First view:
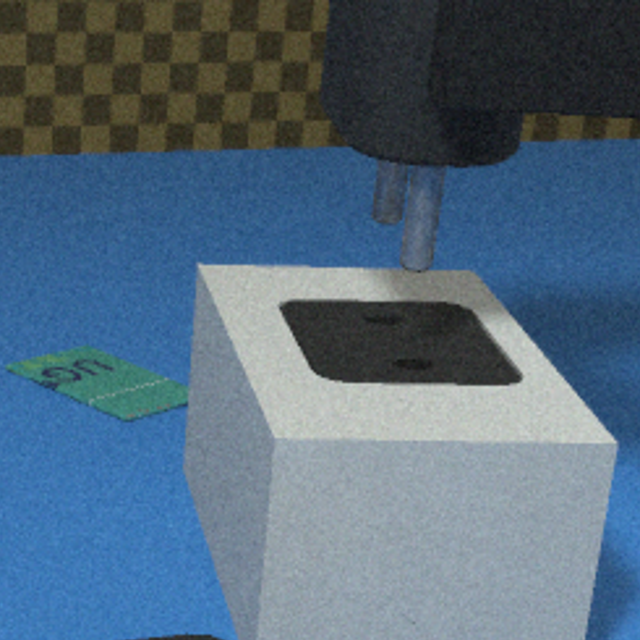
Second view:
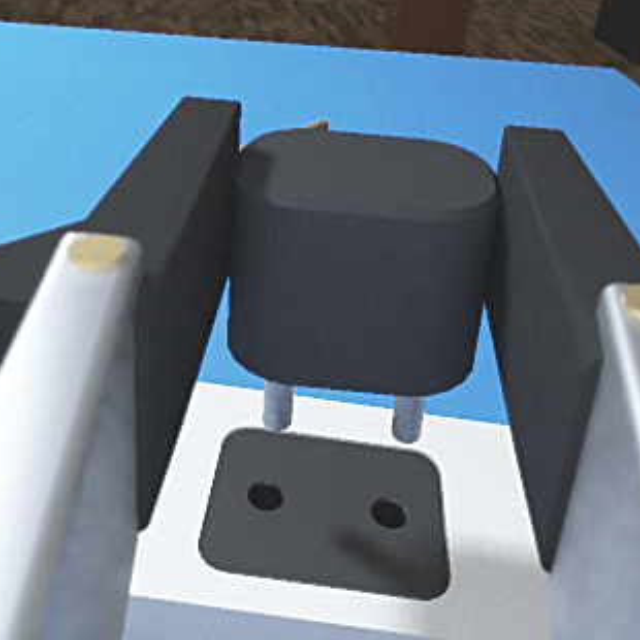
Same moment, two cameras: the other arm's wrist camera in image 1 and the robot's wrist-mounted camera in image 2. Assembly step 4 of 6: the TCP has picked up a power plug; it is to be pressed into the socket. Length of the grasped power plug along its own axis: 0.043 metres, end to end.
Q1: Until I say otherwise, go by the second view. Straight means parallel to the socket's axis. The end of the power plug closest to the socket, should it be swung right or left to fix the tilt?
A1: It should be swung left.
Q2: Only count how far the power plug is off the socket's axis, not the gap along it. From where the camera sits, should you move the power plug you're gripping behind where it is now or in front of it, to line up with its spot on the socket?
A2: In front
